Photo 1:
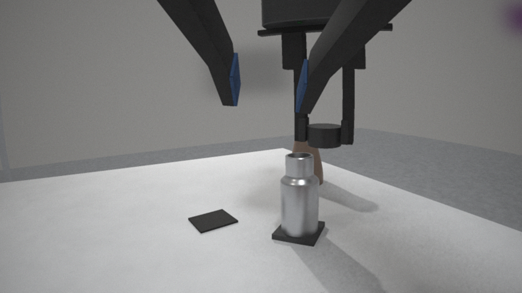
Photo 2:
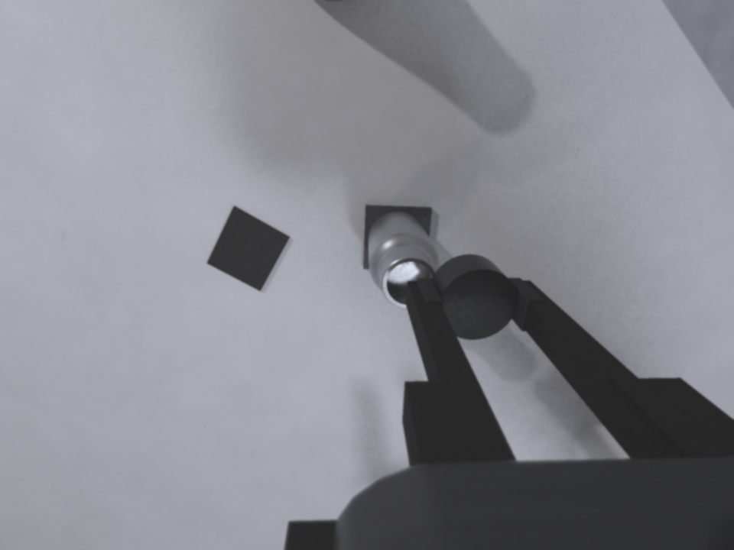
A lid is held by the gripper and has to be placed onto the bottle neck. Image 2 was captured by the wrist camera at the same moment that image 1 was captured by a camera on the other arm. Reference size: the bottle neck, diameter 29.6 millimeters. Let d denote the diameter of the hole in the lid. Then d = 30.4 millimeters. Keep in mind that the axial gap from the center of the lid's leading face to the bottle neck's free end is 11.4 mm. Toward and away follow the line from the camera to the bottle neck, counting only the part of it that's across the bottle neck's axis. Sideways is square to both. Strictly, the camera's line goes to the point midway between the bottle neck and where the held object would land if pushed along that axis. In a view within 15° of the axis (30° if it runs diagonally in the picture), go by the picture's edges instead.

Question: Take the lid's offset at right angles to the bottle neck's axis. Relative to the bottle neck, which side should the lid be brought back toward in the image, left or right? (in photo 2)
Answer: Left

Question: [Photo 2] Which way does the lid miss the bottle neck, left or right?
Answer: right
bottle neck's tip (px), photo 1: (299, 155)
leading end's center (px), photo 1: (324, 144)
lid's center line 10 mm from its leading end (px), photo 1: (324, 134)
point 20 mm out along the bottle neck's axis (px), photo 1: (298, 136)
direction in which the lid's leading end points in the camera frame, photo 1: [0.03, 0.97, 0.23]
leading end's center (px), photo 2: (465, 287)
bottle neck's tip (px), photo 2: (409, 284)
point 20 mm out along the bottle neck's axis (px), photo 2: (414, 300)
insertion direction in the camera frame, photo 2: [0.01, -0.36, 0.93]
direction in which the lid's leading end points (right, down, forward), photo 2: [-0.03, -0.39, 0.92]
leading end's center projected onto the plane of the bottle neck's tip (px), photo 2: (459, 278)
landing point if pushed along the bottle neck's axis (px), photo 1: (324, 155)
